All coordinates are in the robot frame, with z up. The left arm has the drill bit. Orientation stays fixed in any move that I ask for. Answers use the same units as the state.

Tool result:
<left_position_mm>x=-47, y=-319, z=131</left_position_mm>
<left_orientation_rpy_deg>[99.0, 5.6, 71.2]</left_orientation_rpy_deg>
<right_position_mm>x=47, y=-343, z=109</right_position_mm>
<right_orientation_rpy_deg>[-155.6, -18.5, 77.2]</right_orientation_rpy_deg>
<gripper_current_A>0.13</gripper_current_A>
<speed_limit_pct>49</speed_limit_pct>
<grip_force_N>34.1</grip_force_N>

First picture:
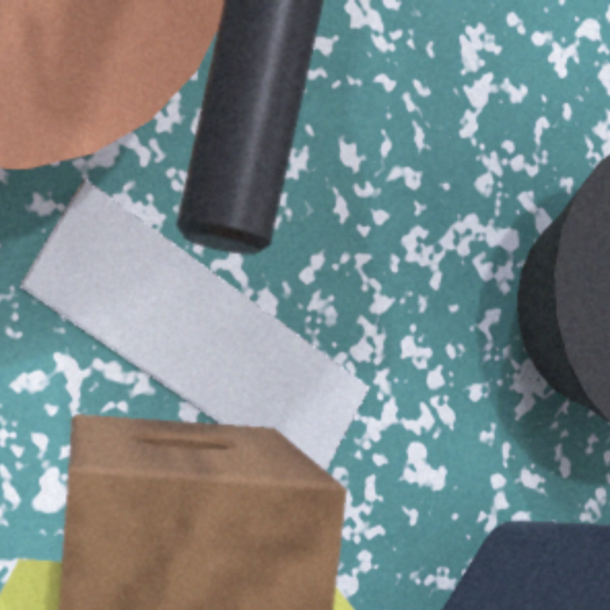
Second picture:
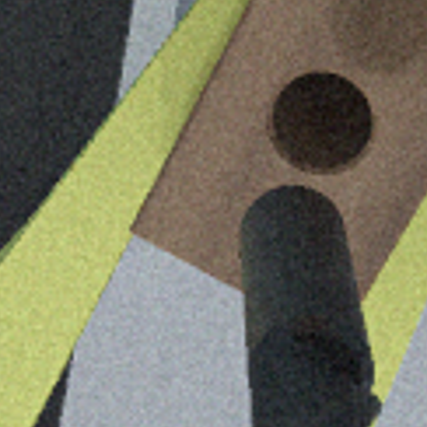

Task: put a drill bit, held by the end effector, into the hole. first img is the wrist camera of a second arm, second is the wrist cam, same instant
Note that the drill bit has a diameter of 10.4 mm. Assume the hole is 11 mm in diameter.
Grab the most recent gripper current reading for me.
0.13 A
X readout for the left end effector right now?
-47
